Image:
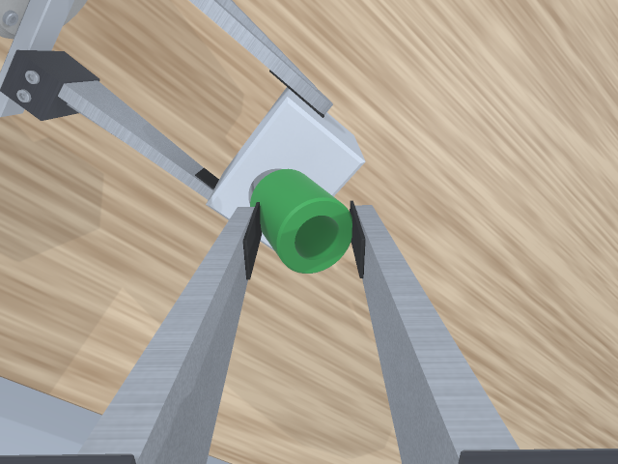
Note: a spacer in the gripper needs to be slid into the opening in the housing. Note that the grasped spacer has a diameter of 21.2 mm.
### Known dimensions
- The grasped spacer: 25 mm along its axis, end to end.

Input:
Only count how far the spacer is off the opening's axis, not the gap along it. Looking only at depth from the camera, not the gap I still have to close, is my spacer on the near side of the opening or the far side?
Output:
It's on the near side.
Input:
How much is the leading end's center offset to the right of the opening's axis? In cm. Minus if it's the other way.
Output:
0.19
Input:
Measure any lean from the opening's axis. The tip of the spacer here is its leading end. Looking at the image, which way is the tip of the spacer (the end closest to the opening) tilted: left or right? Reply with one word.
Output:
left
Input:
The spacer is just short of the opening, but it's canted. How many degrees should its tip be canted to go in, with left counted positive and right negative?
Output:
-22°
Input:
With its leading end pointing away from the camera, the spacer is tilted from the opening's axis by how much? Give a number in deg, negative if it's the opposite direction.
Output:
5
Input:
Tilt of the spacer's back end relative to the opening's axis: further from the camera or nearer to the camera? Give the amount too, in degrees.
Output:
nearer, 5 degrees
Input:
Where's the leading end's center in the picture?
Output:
[284, 202]
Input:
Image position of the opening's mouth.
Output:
[278, 197]
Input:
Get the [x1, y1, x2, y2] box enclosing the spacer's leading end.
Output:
[250, 169, 315, 234]
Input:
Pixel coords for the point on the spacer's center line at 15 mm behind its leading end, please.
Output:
[302, 222]
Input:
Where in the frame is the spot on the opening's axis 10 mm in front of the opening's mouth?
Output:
[277, 209]
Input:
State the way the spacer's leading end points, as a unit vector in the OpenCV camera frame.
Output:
[-0.39, -0.41, 0.82]
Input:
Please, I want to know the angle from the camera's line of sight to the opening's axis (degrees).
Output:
24 degrees
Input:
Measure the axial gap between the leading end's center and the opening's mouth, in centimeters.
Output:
1.82 cm
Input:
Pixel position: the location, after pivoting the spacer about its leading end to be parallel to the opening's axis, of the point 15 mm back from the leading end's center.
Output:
[281, 225]
